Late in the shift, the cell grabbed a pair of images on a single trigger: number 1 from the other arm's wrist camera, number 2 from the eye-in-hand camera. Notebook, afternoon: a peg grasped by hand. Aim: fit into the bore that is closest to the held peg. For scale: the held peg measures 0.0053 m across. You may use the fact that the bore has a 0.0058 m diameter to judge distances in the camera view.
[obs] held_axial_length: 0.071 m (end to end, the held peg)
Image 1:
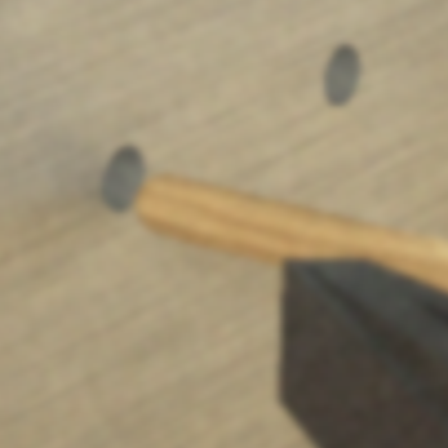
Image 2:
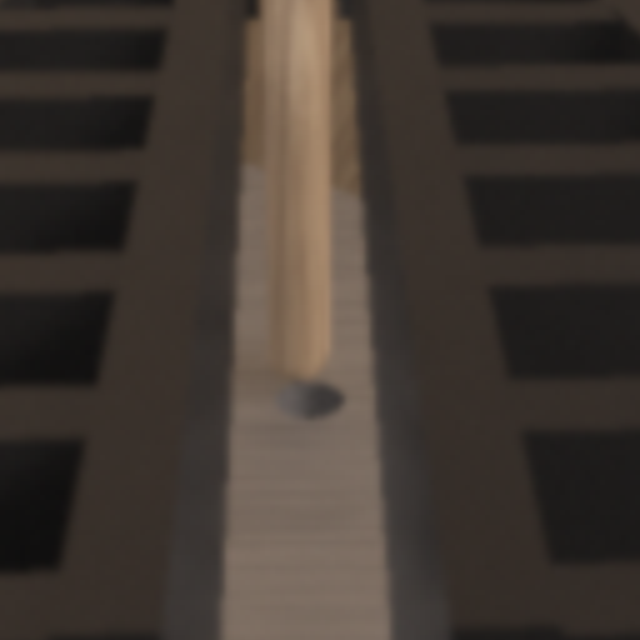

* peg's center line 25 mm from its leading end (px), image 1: (398, 263)
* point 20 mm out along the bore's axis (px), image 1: (325, 228)
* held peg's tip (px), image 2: (298, 376)

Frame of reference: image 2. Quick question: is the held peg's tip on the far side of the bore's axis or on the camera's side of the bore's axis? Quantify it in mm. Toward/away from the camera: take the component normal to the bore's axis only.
far side, 2 mm

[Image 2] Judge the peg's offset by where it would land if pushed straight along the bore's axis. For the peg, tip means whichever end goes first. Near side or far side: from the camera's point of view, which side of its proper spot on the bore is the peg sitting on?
Far side
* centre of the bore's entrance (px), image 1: (123, 178)
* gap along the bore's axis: 1 mm
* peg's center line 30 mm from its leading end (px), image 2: (297, 40)

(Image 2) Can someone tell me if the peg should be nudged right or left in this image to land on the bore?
It should be nudged right.
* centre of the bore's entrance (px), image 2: (310, 399)
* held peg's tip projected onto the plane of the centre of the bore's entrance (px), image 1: (131, 195)
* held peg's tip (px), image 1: (141, 198)
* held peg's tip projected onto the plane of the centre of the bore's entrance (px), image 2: (298, 388)
